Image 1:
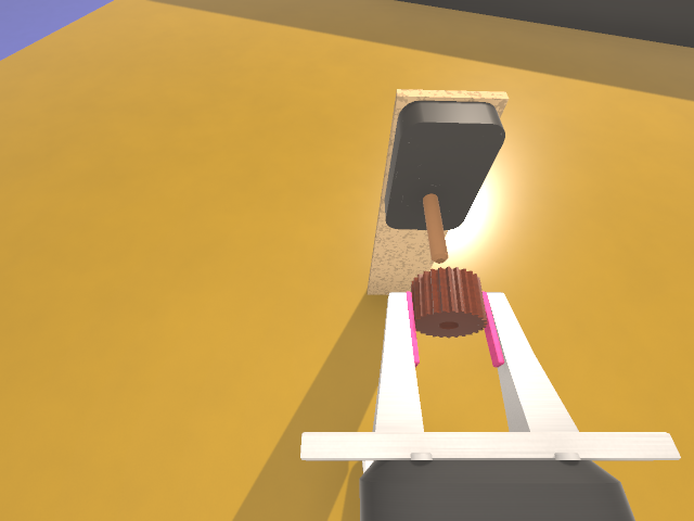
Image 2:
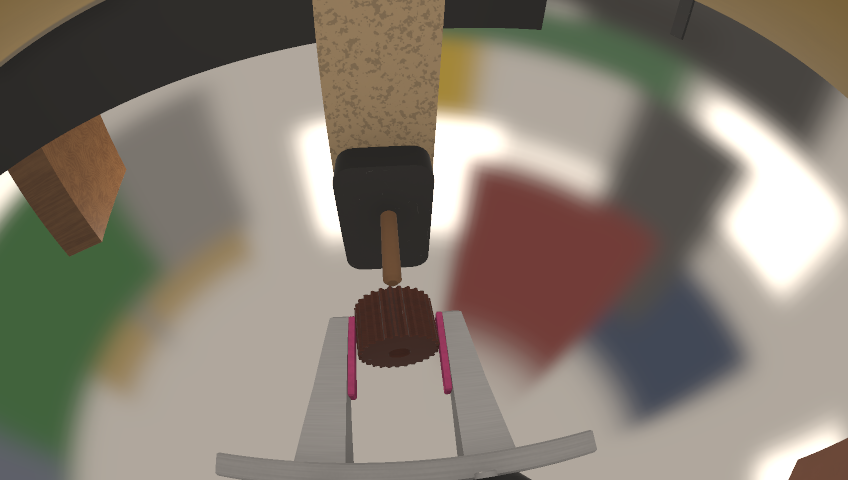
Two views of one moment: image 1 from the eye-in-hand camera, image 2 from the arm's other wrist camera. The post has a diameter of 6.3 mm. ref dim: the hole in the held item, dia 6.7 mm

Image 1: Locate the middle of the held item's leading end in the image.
(444, 284)

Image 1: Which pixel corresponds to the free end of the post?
(440, 261)

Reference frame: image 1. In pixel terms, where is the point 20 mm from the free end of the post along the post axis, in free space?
(448, 310)

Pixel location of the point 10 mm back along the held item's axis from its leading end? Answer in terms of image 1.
(447, 310)

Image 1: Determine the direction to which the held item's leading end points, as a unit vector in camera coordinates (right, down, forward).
[0.08, -0.84, 0.54]

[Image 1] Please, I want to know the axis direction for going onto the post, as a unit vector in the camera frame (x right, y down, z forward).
[0.02, -0.84, 0.54]

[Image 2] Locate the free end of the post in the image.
(392, 283)

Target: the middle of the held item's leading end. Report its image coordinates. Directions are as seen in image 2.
(392, 307)

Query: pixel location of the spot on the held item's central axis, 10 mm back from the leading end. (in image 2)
(396, 336)

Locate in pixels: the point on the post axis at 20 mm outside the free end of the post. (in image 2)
(396, 338)

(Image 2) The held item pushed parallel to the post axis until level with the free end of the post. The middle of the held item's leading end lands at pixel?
(391, 282)

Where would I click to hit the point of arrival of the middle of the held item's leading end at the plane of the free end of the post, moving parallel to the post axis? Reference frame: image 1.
(441, 262)

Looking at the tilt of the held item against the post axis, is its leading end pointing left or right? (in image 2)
left

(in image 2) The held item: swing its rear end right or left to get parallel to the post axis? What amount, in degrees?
3 degrees left

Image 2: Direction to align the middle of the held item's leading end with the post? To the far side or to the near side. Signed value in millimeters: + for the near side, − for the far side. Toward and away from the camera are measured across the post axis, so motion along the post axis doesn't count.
-1
